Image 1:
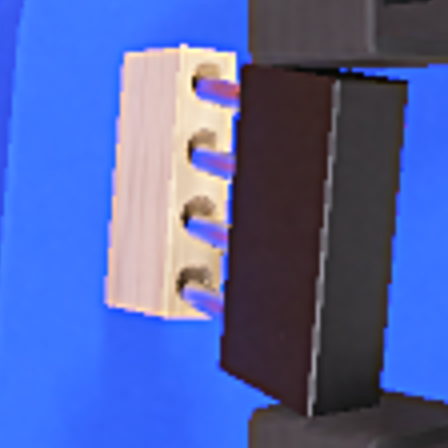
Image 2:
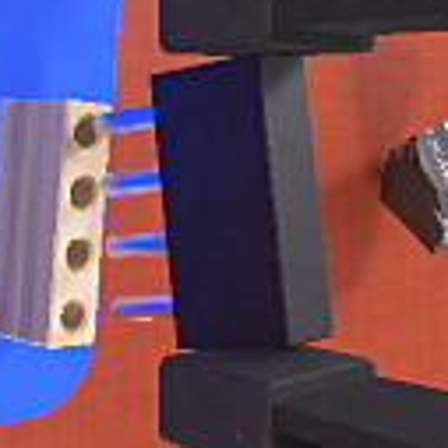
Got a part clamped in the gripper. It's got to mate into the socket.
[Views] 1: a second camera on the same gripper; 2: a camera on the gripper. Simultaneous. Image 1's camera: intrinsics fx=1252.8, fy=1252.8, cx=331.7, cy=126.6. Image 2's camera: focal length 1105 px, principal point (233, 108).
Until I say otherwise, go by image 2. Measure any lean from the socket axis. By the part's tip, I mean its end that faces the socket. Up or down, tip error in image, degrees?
Down 8°
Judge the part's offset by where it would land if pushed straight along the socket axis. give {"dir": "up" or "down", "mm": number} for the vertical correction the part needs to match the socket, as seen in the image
{"dir": "down", "mm": 1.3}
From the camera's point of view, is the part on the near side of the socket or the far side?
The far side.
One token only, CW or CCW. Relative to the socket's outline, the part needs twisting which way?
CW
